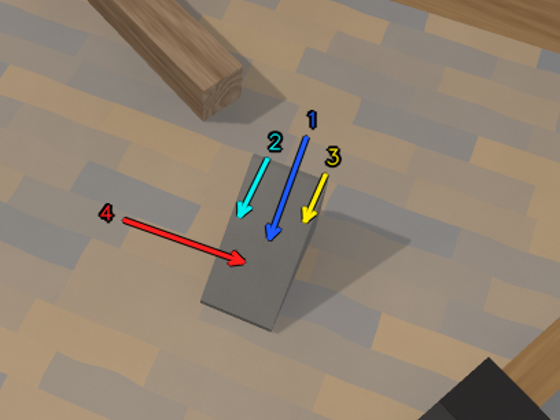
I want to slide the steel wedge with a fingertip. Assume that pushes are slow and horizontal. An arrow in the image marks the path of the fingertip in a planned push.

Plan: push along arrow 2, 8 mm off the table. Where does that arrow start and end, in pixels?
From (267, 159) to (240, 215)

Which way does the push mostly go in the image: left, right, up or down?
down

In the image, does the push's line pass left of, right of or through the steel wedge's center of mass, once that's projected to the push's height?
Left of it

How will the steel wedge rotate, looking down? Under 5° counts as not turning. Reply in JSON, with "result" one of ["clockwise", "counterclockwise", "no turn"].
{"result": "counterclockwise"}
